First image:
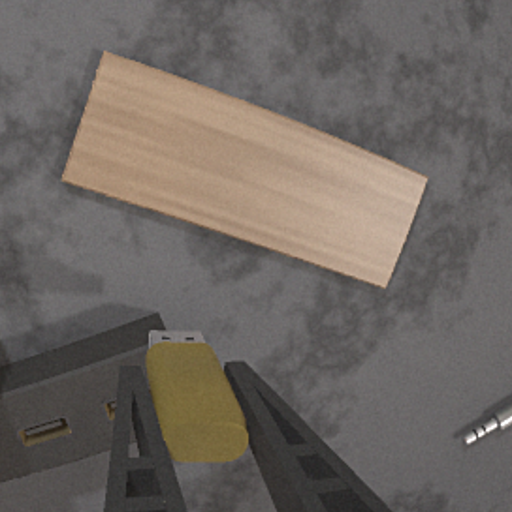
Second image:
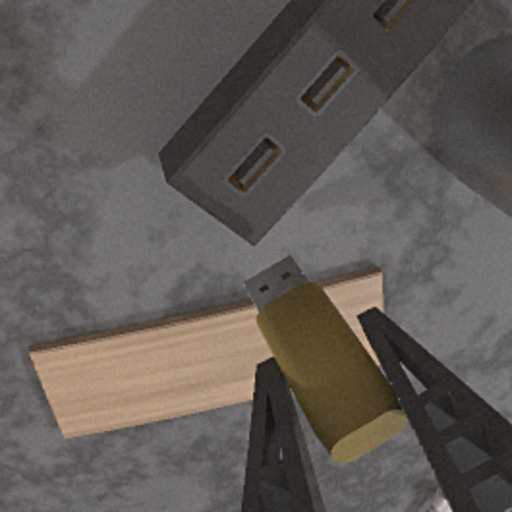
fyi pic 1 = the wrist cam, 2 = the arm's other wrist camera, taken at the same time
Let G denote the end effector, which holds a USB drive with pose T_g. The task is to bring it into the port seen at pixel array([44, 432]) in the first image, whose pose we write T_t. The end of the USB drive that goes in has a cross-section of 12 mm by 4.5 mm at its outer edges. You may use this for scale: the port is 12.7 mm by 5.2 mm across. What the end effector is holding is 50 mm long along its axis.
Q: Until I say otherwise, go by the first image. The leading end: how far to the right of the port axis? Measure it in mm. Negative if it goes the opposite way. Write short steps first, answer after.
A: Leading end at (174, 339), port at (44, 432)
Gap along the axis ≈ 7.7 mm
Pushed straight in, it lands at (169, 327)
Its miss has a component of 139.6 px to the right
Scale that way ≈ 4.04 px/mm
Offset = 139.6 / 4.04 = 34.6 mm
Answer: 34.6
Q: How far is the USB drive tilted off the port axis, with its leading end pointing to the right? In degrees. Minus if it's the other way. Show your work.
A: Leading end at (174, 339)
30 mm back along its center line: (191, 392)
If it were straight, that would be at (201, 401)
The difference has a component of 9.2 px to the left
At about 5.28 px/mm, that's 9.2 / 5.28 = 1.7 mm
Its back end leans asin(1.7 / 30) = 3° that way, so its leading end points to the right
Answer: 3
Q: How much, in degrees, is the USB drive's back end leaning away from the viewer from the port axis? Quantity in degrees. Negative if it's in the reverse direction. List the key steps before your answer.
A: Leading end at (174, 339)
30 mm back along its center line: (191, 392)
If it were straight, that would be at (201, 401)
The difference has a component of 9.8 px toward the viewer
At about 4.56 px/mm, that's 9.8 / 4.56 = 2.1 mm
Its back end leans asin(2.1 / 30) = 4° that way, so its leading end points away from the viewer
Answer: -4
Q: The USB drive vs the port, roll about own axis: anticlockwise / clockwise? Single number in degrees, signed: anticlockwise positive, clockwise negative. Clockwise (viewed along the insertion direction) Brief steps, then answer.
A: Across its leading end, its midline runs from (148, 339) to (200, 339)
Matched to the port, that would run from (149, 348) to (198, 330)
So it's rolled about 22° clockwise
Answer: -22
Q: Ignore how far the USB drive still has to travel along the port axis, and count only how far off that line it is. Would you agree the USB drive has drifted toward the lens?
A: Yes
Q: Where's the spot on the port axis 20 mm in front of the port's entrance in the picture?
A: (43, 476)
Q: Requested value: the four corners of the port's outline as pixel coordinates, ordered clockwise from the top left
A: (18, 431), (64, 417), (71, 433), (25, 447)
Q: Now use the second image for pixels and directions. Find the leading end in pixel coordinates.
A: (270, 275)
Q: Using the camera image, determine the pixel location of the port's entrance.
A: (327, 83)
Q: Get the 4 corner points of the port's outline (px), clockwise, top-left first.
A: (339, 53), (355, 68), (316, 113), (299, 98)
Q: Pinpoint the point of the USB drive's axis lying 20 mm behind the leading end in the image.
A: (303, 329)
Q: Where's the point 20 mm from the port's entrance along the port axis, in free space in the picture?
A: (364, 113)
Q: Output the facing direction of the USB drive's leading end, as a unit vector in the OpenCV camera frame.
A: [-0.19, -0.40, 0.90]
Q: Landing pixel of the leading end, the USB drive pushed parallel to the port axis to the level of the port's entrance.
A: (261, 257)
